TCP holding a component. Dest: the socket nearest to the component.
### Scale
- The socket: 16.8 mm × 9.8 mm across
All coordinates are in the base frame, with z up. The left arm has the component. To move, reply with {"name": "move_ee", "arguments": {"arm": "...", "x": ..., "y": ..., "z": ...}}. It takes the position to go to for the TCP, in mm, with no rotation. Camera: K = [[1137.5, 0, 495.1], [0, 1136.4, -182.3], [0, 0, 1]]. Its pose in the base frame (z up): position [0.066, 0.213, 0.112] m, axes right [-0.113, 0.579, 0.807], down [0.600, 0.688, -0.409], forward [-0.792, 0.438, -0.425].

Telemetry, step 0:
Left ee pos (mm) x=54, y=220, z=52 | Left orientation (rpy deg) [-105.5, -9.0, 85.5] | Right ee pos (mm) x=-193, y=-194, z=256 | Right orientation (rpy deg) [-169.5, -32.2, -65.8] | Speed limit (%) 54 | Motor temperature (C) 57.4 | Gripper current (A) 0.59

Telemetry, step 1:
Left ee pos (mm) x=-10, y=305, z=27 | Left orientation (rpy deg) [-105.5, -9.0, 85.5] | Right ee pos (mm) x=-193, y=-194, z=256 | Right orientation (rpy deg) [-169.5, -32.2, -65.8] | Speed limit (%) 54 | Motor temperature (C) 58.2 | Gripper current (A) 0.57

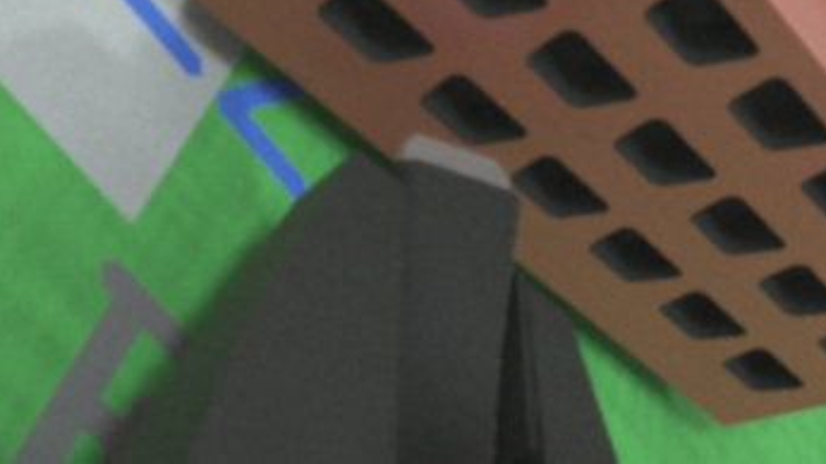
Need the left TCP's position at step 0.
x=54, y=220, z=52

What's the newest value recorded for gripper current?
0.57 A

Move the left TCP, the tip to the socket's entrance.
{"name": "move_ee", "arguments": {"arm": "left", "x": -21, "y": 309, "z": 26}}
